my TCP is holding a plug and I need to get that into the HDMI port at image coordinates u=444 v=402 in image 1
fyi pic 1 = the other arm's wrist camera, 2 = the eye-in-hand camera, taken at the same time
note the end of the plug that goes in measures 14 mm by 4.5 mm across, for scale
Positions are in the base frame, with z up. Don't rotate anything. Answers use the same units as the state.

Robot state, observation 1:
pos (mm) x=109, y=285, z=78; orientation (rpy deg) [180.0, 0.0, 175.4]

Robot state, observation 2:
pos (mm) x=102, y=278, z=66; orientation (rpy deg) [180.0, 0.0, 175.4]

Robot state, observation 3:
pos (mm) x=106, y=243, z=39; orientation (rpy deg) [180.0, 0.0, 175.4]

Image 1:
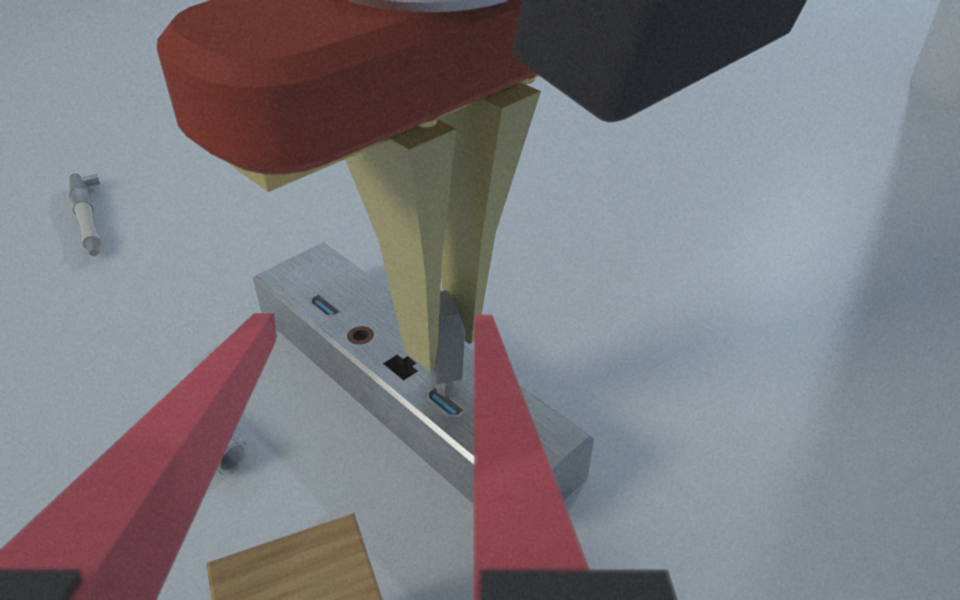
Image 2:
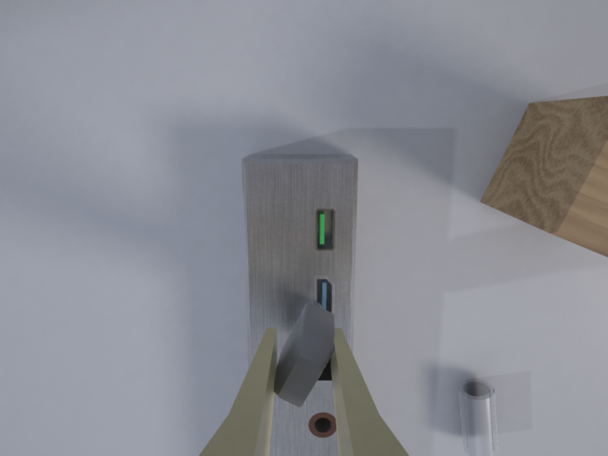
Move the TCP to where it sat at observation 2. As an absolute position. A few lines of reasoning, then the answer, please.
Now at x=106, y=243, z=39
Move by x=-4, y=35, z=27
x: 106 - 4 = 102
y: 243 + 35 = 278
z: 39 + 27 = 66
Answer: x=102, y=278, z=66
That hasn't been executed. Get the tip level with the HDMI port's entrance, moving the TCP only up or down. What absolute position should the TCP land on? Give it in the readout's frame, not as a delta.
x=106, y=243, z=38
